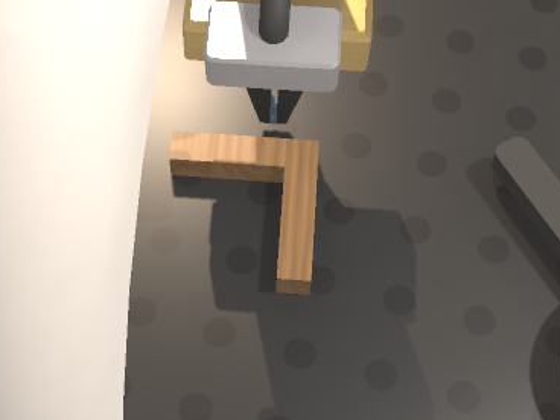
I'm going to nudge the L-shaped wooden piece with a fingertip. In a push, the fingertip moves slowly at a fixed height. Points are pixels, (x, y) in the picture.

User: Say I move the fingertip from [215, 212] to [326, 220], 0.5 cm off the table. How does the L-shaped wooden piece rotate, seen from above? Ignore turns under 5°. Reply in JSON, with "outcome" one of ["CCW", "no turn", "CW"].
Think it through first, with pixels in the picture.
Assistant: In the picture, it goes mostly right.
The center of mass is at [267, 190].
The push's line passes below the center of mass.
Pushing right, below the center of mass, turns it counterclockwise.
Answer: {"outcome": "CCW"}
